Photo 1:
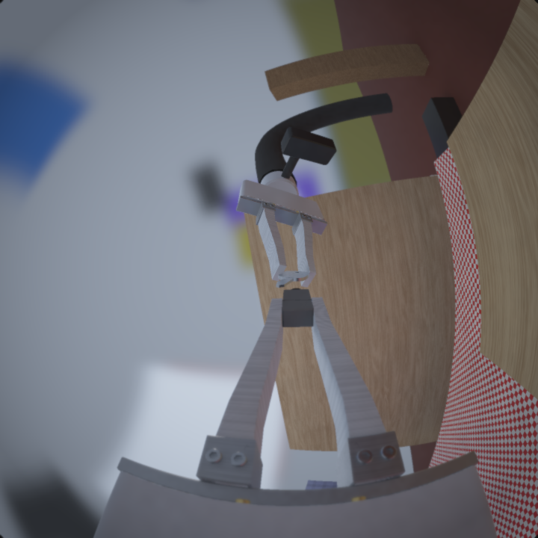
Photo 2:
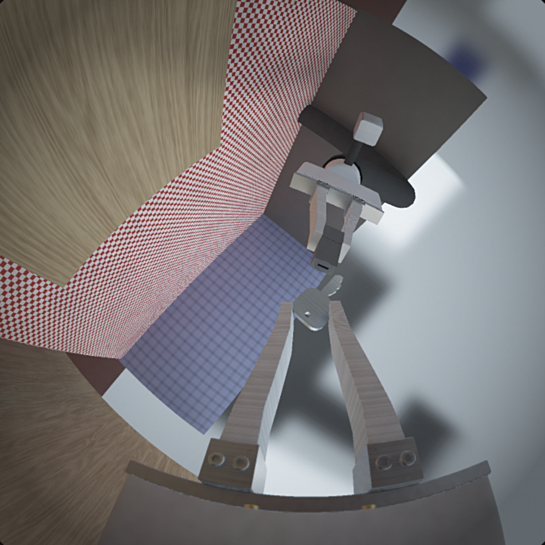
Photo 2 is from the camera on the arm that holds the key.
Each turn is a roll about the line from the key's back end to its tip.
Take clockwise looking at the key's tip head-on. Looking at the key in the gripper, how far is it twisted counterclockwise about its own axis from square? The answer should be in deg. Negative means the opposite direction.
21
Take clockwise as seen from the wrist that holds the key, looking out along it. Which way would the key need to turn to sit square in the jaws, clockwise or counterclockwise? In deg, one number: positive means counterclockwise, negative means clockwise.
21
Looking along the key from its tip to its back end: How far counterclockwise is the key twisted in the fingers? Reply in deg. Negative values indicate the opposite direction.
21
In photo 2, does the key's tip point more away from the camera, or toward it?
Away
